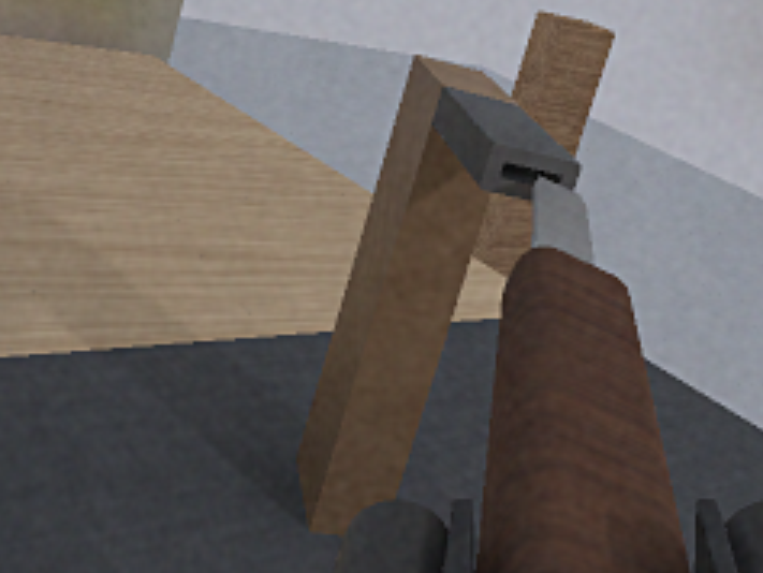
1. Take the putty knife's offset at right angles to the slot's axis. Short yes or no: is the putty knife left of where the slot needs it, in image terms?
No
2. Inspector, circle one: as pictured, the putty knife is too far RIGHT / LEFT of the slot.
Right
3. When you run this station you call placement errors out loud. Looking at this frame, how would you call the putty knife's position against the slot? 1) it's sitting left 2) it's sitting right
2
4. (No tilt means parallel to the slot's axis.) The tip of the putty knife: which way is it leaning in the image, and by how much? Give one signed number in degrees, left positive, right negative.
-16°
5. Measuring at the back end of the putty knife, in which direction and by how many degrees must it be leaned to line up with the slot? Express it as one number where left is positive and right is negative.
-16°
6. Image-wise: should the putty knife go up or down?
Up
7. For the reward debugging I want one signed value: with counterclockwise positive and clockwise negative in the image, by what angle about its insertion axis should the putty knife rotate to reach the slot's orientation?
8°
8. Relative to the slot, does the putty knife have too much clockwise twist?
Yes.
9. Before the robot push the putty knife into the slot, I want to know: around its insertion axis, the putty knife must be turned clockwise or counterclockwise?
Counterclockwise
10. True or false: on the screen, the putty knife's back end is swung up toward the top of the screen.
True
